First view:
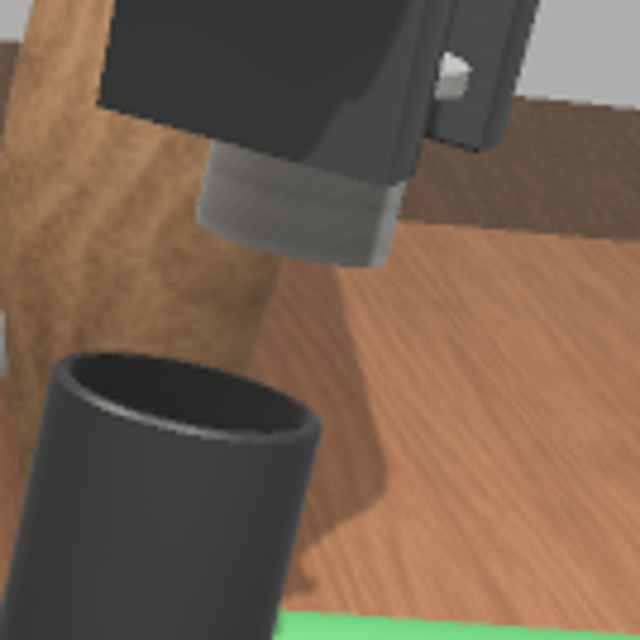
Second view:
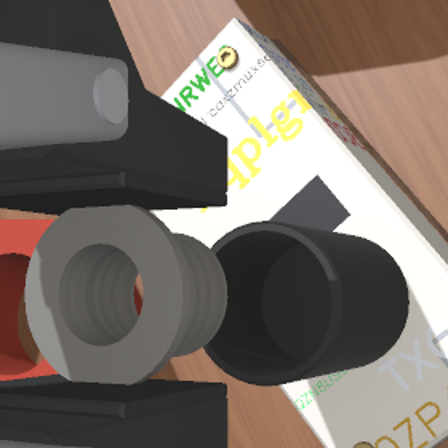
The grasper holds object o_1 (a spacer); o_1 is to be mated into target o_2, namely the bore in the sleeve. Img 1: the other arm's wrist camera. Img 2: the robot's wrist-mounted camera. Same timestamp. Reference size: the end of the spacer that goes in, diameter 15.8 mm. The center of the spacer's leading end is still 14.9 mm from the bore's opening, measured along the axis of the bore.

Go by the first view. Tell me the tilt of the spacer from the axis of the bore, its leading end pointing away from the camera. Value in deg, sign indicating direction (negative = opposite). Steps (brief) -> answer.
If it were straight, the spacer would be seen about 79° from end-on
It's seen about 79° from end-on
Its back end leans 79 - 79 = 0°
Answer: 0

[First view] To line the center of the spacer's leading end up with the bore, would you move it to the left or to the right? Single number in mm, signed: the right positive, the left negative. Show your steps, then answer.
Leading end at (290, 238), bore at (188, 392)
Gap along the axis ≈ 14.9 mm
Pushed straight in, it lands at (249, 415)
Its miss has a component of 65.0 px to the right
Scale that way ≈ 12.2 px/mm
Offset = 65.0 / 12.2 = 5.3 mm
Answer: -5.3

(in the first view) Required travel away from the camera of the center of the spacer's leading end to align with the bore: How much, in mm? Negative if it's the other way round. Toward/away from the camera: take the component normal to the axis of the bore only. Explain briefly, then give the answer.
The first view: leading end at (290, 238), bore at (188, 392)
The second view: leading end at (171, 294), bore at (262, 303)
Let g be the gap along the axis, d the offset away from the first view's camera, and s the offset to the right in the first view
s ≈ 5.3 mm
In the first view it looks 13.8 mm out along the axis: 0.97 g + 0.24 d = 13.8
In the second view it looks -1.4 mm across the axis (down is positive): 0.97 d + 0.25 s = -1.4
Solving: g = 14.9 mm, d = -2.8 mm
Answer: 2.8
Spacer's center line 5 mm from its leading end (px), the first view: (305, 177)
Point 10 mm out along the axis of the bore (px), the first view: (214, 275)
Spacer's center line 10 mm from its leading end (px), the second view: (129, 294)
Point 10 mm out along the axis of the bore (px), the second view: (230, 304)
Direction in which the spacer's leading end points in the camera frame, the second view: [0.50, 0.00, 0.86]
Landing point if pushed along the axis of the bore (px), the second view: (224, 294)

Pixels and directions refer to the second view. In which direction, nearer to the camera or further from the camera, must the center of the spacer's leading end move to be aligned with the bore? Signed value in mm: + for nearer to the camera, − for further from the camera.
5.9

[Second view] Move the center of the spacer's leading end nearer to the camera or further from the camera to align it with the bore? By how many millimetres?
5.9 mm nearer
